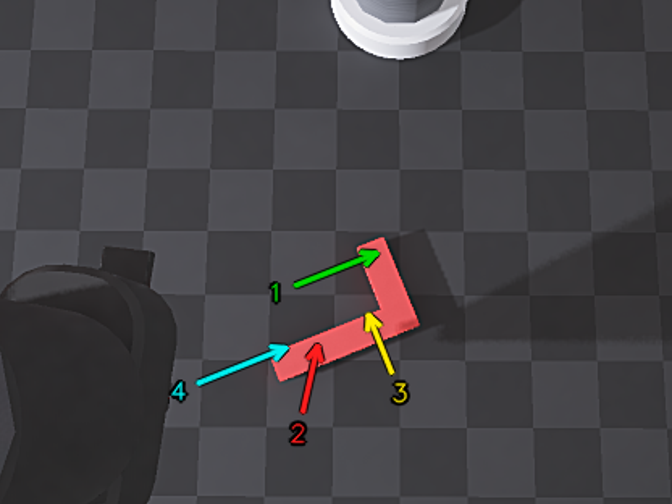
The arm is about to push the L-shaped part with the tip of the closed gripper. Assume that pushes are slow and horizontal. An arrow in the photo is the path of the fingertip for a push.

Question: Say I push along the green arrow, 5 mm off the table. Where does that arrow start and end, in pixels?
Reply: From (295, 285) to (375, 253)

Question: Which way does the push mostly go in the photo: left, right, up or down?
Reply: right

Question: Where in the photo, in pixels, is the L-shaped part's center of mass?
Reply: (357, 319)

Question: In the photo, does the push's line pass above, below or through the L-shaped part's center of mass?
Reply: Above it

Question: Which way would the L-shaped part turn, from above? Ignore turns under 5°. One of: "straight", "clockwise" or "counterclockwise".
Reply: clockwise
